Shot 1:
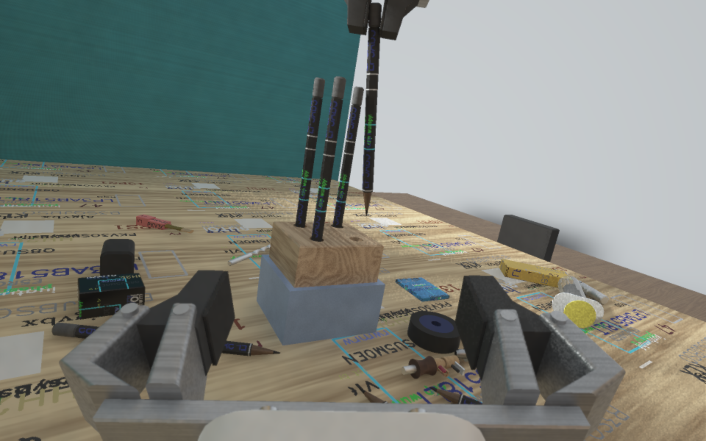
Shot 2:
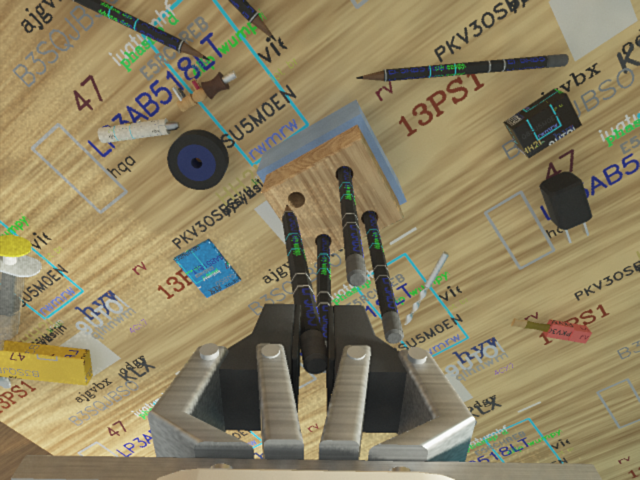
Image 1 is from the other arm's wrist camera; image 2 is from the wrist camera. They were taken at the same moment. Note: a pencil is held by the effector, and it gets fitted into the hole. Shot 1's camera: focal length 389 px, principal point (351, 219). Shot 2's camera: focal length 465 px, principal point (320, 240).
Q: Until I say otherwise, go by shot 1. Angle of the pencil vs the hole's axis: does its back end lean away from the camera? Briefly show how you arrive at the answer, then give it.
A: If it were straight, the pencil would be seen about 77° from end-on
It's seen about 73° from end-on
Its back end leans 77 - 73 = 4° towards the camera, so its leading end points away from the camera
=> no
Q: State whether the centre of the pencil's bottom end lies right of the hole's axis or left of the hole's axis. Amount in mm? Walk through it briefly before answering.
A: Leading end at (366, 215), hole at (356, 239)
Gap along the axis ≈ 19.4 mm
Pushed straight in, it lands at (361, 242)
Its miss has a component of 6.0 px right
Scale that way ≈ 1.41 px/mm
Offset = 6.0 / 1.41 = 4.3 mm
=> 4.3 mm right
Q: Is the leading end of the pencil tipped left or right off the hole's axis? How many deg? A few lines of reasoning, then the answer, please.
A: Leading end at (366, 215)
50 mm back along its center line: (369, 142)
If it were straight, that would be at (379, 142)
The difference has a component of 9.6 px left
At about 1.53 px/mm, that's 9.6 / 1.53 = 6.3 mm
Its back end leans asin(6.3 / 50) = 7° that way, so its leading end points right
=> 7° right
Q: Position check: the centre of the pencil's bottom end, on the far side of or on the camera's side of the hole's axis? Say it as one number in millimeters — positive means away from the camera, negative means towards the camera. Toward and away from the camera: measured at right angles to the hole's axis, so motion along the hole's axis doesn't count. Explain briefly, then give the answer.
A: Shot 1: leading end at (366, 215), hole at (356, 239)
Shot 2: leading end at (286, 204), hole at (296, 199)
Let g be the gap along the axis, d the offset away from shot 1's camera, and s the offset to the right in shot 1
s ≈ 4.2 mm
In shot 1 it looks 17.1 mm out along the axis: 0.96 g + 0.28 d = 17.1
In shot 2 it looks 3.3 mm out along the axis: 0.41 g + 0.91 d + 0.08 s = 3.3
Solving: g = 19.4 mm, d = -5.5 mm
=> -5.5
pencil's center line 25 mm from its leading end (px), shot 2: (290, 222)
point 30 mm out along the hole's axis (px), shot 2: (293, 223)
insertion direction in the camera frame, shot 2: [0.00, -0.48, 0.88]
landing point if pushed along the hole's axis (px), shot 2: (289, 190)
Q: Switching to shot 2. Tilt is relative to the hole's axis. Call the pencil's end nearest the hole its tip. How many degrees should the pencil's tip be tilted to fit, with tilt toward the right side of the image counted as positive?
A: 7°
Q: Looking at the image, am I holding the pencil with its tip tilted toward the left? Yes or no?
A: Yes
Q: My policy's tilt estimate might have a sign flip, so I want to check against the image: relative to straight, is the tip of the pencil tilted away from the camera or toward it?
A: The tip is tilted away from the camera.
